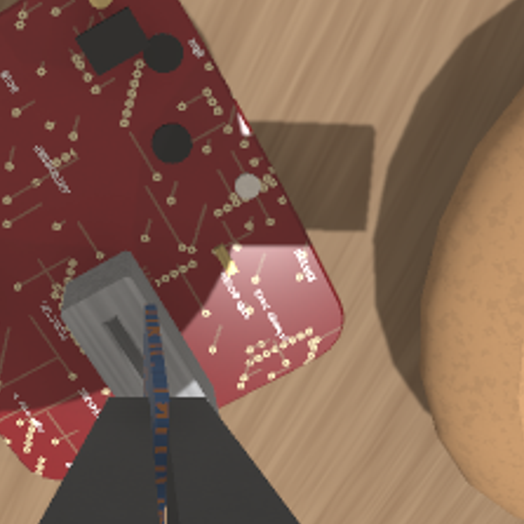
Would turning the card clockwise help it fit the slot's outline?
No.
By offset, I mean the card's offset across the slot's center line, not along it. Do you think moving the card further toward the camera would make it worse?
Yes
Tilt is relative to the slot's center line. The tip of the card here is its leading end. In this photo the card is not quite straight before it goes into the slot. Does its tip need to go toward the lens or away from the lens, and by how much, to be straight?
Away from the lens, 2°
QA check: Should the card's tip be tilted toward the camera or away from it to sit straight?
The tip should be tilted 2° away from the camera.
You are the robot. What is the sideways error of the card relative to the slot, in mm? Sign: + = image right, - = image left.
+1.1 mm
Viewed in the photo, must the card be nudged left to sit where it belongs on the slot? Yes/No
Yes
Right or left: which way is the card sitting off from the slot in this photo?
right
